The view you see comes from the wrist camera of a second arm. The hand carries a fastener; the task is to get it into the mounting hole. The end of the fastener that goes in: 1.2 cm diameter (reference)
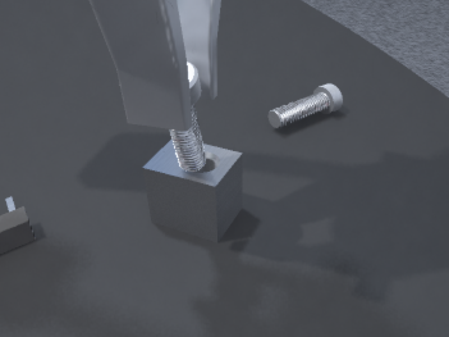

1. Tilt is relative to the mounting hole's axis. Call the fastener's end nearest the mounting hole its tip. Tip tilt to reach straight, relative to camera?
19° toward the camera.
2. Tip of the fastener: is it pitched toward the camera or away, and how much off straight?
Away, 19°
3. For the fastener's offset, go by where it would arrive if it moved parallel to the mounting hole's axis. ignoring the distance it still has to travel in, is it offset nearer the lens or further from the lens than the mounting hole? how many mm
nearer the lens, 4.8 mm
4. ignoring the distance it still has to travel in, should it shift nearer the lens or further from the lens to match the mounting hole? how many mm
further from the lens, 4.8 mm
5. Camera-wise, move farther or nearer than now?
Farther
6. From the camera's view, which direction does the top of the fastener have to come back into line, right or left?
Right
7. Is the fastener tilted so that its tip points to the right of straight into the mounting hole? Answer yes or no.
yes
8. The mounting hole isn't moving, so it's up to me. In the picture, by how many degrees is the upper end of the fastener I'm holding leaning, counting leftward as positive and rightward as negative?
6°
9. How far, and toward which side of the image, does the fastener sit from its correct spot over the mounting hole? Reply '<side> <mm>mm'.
left 3.7mm
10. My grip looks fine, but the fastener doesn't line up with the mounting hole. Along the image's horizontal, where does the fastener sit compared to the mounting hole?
To the left of it.
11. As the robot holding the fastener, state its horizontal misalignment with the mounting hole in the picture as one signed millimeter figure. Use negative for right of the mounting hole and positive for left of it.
+3.7 mm
